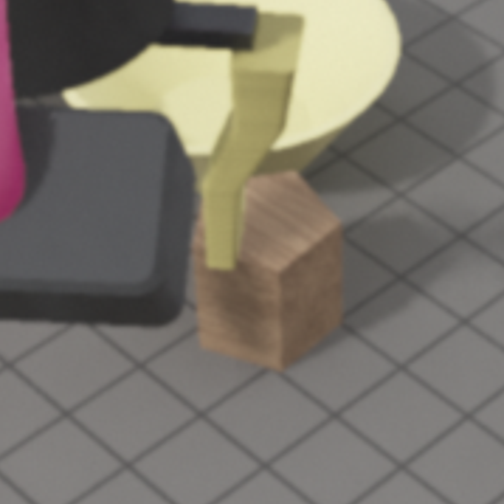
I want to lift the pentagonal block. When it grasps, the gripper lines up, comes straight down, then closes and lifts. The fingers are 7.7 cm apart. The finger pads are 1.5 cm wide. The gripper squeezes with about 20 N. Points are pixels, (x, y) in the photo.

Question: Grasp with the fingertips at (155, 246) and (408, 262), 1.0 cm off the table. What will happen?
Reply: It's held firmly, and lifts cleanly.
